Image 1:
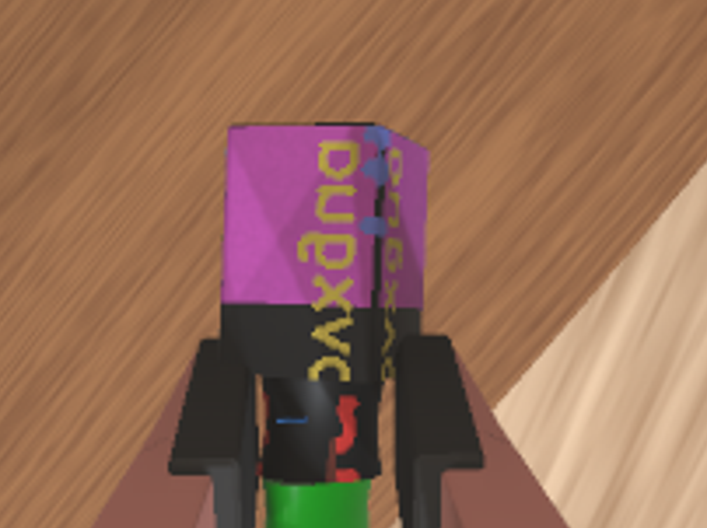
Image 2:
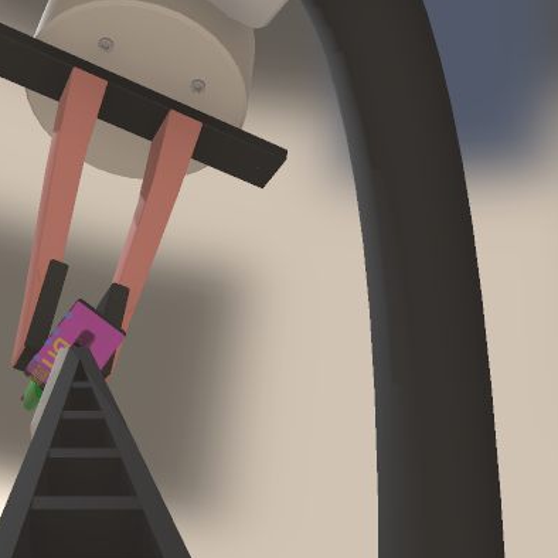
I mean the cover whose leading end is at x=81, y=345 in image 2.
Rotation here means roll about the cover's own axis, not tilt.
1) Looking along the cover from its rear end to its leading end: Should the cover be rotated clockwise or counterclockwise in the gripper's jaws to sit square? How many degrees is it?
clockwise, 18.3°
